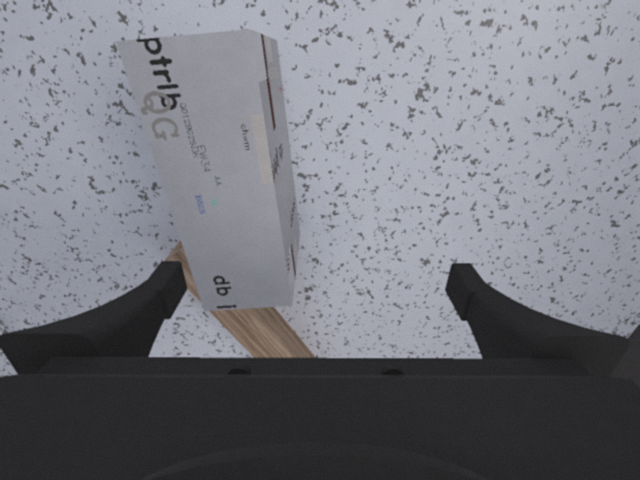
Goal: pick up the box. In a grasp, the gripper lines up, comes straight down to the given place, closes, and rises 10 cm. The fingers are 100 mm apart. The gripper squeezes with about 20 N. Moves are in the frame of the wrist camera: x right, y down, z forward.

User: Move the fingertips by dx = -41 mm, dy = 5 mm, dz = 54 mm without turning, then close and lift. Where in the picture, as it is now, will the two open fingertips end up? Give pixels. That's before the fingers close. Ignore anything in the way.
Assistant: (150, 274) and (333, 275)

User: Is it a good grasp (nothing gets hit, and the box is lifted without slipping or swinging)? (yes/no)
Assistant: yes
